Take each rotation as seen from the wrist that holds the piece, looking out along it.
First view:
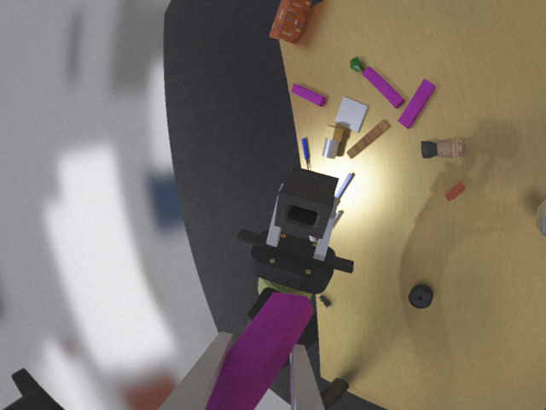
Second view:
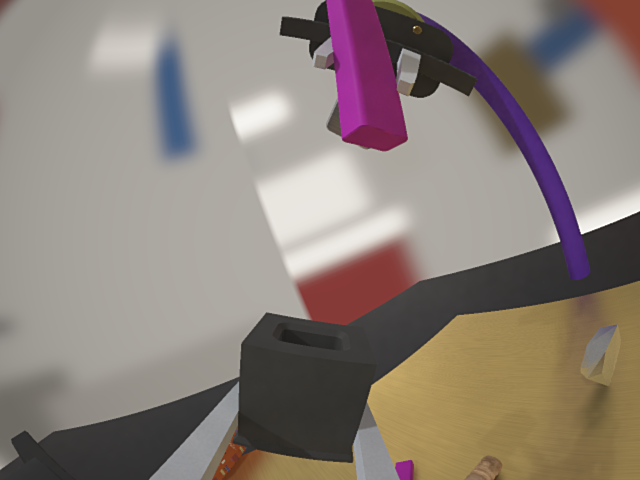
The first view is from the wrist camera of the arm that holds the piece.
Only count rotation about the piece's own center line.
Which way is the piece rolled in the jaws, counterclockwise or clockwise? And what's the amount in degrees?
counterclockwise, 28°
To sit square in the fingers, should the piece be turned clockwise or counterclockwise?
clockwise
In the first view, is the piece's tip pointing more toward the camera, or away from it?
away
